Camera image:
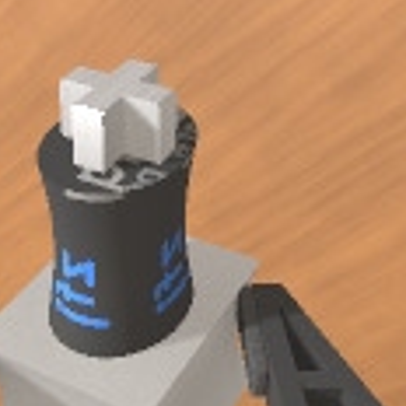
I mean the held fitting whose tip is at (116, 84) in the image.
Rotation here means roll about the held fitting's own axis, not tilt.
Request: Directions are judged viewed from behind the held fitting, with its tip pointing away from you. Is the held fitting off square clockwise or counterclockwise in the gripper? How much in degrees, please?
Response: Counterclockwise, 31.3°
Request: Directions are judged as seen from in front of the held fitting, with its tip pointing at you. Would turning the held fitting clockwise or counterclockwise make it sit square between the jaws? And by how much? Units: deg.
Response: Counterclockwise, 31.3°
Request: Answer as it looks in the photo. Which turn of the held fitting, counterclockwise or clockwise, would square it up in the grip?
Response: Counterclockwise
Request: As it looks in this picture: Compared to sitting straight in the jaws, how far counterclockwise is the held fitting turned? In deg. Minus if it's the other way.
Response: -31.3
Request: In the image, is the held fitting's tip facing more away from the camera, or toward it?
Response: Toward
